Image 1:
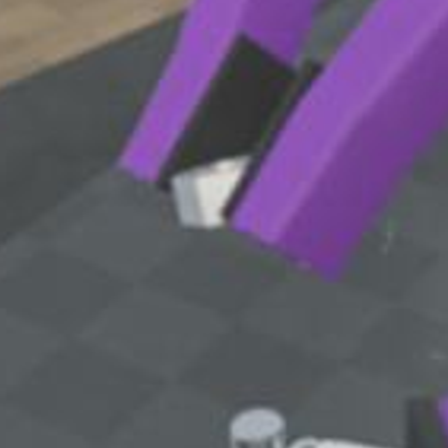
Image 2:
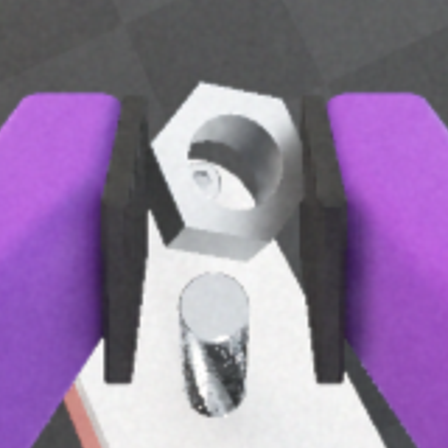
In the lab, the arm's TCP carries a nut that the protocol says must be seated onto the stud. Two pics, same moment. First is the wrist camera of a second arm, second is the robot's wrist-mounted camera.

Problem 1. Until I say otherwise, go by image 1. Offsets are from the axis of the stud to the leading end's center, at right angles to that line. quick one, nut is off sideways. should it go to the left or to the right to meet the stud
to the left
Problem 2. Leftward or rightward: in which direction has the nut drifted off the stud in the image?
Rightward
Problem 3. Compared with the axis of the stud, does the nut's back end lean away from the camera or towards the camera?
away
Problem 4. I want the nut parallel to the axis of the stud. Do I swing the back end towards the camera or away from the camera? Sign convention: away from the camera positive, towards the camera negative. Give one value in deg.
-18
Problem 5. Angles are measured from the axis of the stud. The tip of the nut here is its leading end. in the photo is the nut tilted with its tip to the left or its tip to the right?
right
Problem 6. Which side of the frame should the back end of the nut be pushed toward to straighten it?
Right
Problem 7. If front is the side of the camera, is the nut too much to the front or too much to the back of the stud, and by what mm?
Too much to the back, 1 mm.
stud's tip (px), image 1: (256, 424)
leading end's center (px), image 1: (235, 214)
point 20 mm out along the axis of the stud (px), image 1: (239, 305)
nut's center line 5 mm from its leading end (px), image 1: (227, 179)
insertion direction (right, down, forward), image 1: [0.14, 0.89, 0.43]
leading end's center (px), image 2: (212, 185)
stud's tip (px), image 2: (213, 305)
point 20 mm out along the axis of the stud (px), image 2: (212, 232)
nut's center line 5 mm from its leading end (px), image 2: (229, 167)
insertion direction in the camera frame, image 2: [0.00, 0.58, 0.82]
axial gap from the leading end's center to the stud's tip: 0.034 m
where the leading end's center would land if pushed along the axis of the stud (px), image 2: (214, 318)
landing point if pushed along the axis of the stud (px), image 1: (264, 419)
